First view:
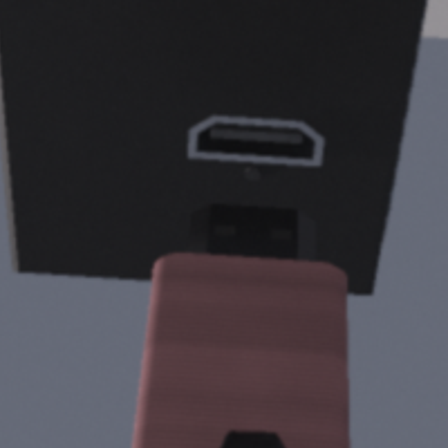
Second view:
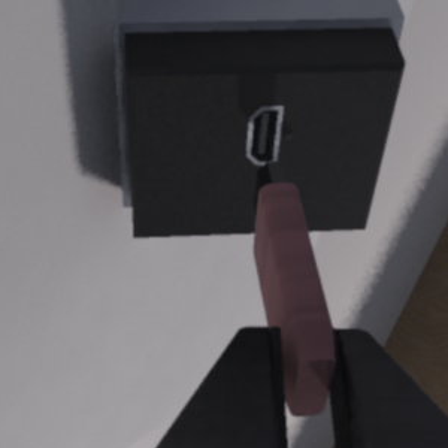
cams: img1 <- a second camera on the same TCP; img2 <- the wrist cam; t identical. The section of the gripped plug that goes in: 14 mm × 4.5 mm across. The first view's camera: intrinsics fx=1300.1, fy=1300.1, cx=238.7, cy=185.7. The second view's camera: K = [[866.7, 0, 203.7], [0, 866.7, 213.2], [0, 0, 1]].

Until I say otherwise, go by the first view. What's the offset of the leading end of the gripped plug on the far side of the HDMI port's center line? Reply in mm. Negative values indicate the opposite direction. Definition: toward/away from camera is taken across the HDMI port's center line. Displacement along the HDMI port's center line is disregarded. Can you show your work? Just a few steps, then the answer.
The first view: tip at (253, 218), HDMI port at (256, 140)
The second view: tip at (266, 186), HDMI port at (263, 136)
Let g be the gap along the axis, d the offset away from the first view's camera, and s the offset to the right in the first view
s ≈ 0.1 mm
In the first view it looks 8.8 mm out along the axis: 0.65 g + 0.76 d = 8.8
In the second view it looks -1.3 mm across the axis (right is positive): 0.98 d + 0.19 s = -1.3
Solving: g = 15.1 mm, d = -1.3 mm
So: -1.3
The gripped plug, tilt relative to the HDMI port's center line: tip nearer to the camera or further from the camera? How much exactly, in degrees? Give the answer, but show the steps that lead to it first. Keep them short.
If it were straight, the gripped plug would be seen about 44° from end-on
It's seen about 46° from end-on
Its back end leans 46 - 44 = 2° further from the camera, so its tip points nearer to the camera
So: nearer, 2°
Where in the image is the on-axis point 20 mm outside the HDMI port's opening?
(250, 258)
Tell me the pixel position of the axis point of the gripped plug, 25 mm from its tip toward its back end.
(243, 399)
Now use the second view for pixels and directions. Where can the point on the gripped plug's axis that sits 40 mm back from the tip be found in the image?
(303, 352)
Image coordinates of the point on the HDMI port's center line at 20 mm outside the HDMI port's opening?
(276, 204)
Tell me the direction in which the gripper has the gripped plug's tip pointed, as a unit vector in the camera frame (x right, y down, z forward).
[-0.11, -0.72, 0.68]
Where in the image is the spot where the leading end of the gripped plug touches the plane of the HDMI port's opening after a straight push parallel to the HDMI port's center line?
(257, 136)
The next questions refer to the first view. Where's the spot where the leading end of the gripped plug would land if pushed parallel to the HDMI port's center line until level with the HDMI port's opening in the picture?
(257, 132)
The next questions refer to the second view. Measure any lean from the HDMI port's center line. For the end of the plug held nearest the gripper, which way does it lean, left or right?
right
